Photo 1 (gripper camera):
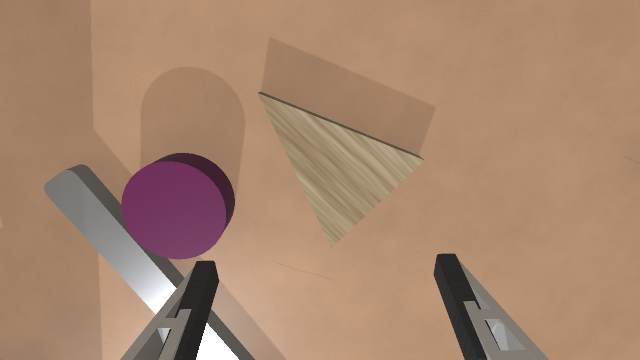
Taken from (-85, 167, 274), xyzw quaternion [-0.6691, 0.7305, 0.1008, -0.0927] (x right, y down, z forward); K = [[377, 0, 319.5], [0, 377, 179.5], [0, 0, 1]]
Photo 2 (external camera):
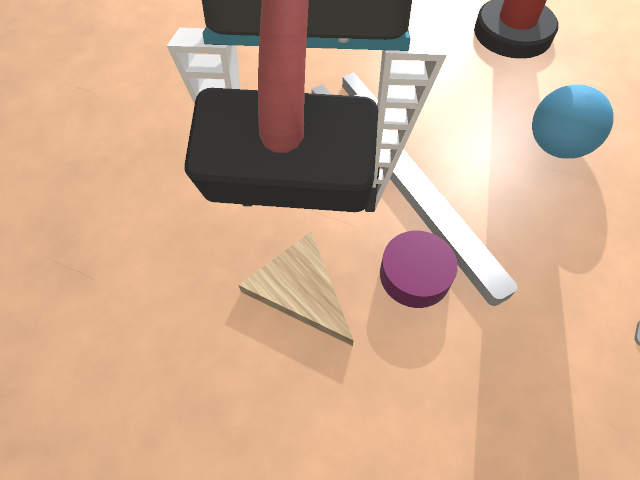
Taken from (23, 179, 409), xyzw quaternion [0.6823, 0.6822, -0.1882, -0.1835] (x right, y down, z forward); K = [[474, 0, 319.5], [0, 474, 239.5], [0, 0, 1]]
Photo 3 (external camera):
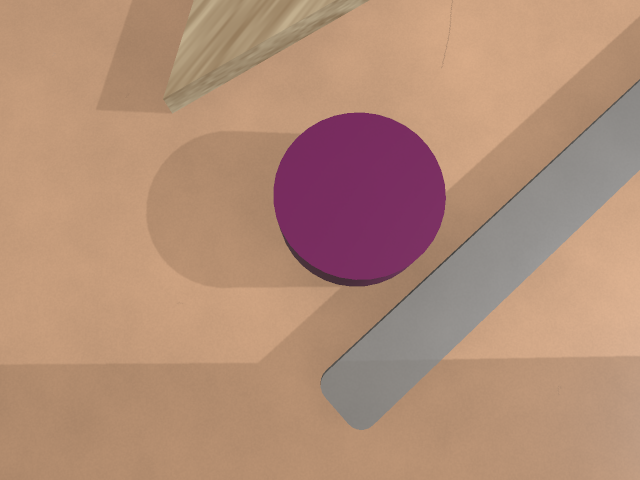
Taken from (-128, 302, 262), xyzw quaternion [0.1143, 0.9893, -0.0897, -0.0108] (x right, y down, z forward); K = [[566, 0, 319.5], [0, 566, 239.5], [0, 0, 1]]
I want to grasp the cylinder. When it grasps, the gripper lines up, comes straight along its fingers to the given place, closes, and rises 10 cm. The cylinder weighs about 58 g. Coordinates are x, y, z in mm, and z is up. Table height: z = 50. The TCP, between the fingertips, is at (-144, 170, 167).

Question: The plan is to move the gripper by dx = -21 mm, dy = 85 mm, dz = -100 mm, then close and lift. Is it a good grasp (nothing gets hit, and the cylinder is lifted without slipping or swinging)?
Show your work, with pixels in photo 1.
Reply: Open fingertips: (125, 228) and (241, 224)
Their height above the table: 17 mm
Way in: clear.
The fingers overlap it by 8 mm from their tips.
Width at the pads: 56 mm
Once gripped, the pads press on it about 15° from head-on.
Weight: about 58 g
Center of mass: (181, 205)
The pads can hold that.
Answer: Yes
